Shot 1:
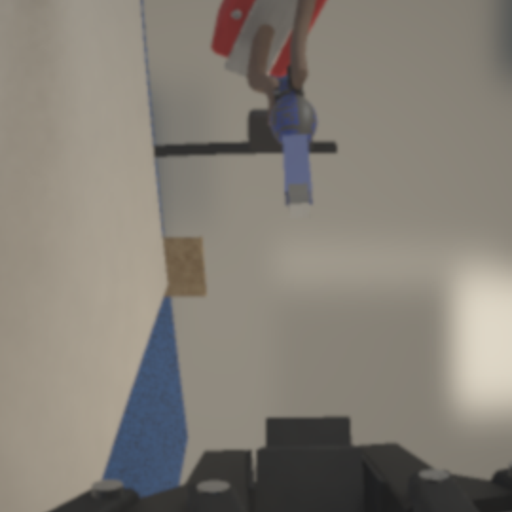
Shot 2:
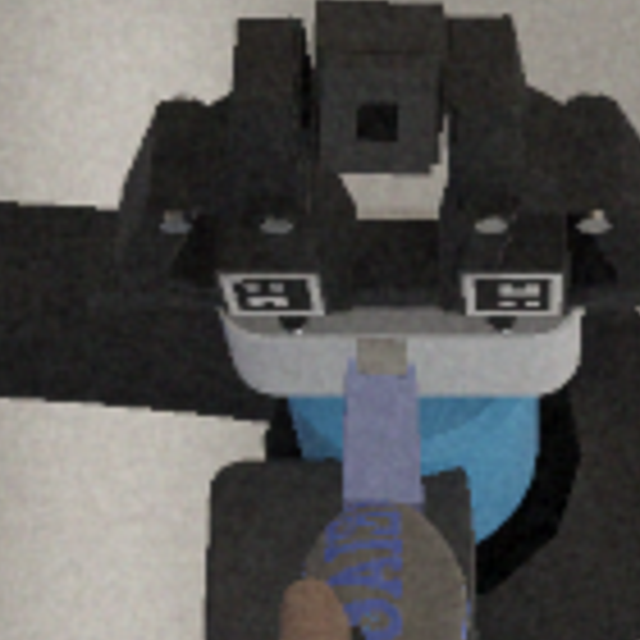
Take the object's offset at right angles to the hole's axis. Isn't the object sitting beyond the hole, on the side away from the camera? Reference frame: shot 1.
No
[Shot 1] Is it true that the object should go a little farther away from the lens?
Yes
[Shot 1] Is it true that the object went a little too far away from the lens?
No
